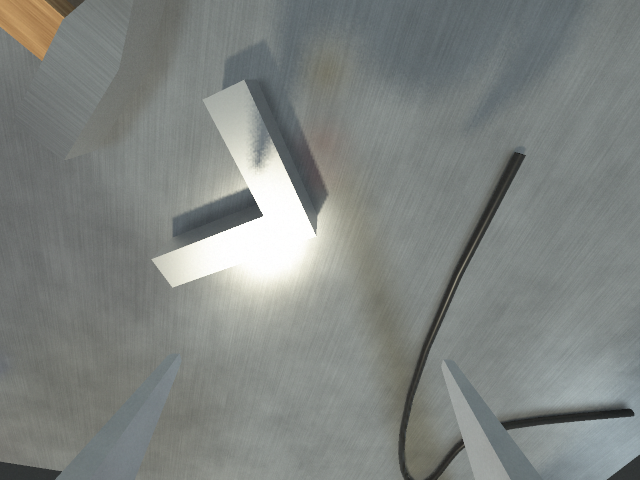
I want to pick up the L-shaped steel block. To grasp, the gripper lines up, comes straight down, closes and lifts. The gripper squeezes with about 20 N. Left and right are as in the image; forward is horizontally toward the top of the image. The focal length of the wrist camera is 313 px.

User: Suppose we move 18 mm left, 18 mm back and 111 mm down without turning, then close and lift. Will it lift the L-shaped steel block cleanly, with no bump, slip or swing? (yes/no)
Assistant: no
